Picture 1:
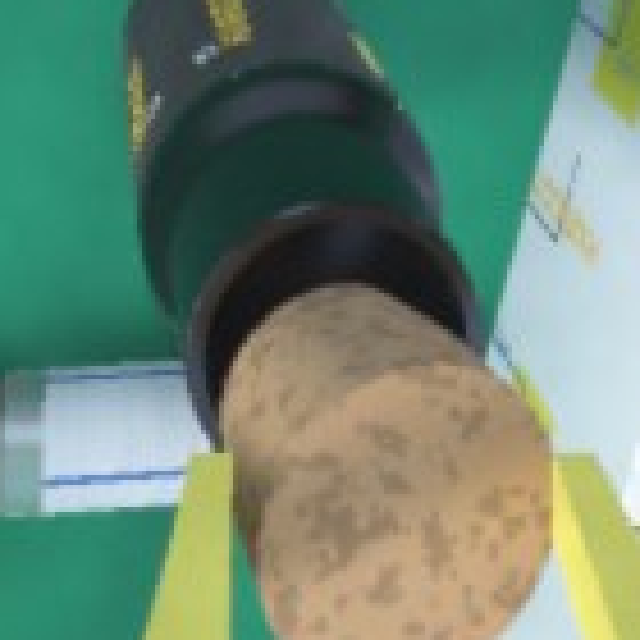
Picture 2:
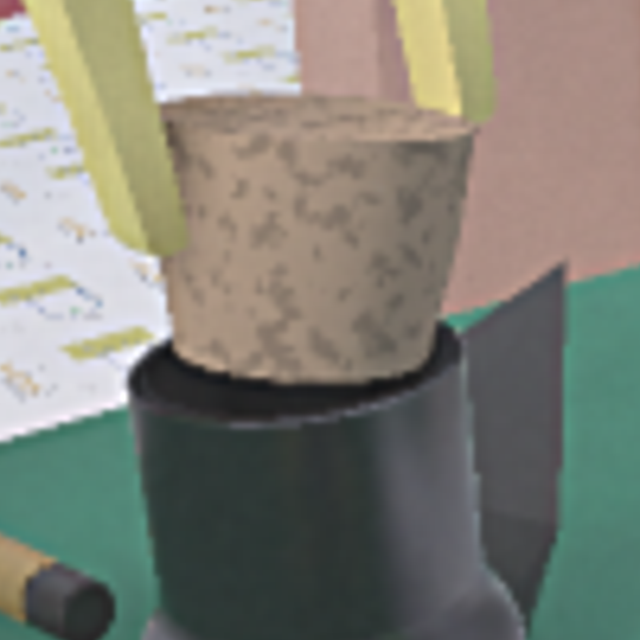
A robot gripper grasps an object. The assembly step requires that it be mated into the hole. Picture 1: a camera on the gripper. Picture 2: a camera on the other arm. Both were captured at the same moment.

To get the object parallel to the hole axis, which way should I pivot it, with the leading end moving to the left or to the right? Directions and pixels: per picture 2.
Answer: Right
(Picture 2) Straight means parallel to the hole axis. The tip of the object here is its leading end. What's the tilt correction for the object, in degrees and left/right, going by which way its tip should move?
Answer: 9° right
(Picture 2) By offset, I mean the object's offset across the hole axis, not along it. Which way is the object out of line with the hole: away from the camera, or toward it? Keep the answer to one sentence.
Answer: It is out of line toward the camera.
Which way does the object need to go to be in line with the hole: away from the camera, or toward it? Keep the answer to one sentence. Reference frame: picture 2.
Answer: It needs to go away from the camera.
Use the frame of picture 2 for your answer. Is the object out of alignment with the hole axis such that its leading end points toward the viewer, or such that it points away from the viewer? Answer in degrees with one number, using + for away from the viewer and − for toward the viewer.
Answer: -5
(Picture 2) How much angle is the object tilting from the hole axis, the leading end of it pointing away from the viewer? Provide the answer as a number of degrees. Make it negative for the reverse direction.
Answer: -5
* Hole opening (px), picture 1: (337, 351)
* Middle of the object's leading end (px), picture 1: (330, 398)
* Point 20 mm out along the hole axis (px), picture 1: (371, 454)
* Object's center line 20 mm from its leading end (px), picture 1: (398, 503)
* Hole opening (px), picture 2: (293, 357)
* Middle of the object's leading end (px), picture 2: (300, 347)
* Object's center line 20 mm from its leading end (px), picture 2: (310, 155)
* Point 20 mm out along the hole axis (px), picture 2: (273, 174)
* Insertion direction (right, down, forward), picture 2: [0.06, 0.90, 0.42]
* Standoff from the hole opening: 3 mm
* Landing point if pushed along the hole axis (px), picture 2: (303, 369)
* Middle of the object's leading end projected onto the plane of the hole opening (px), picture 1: (326, 386)
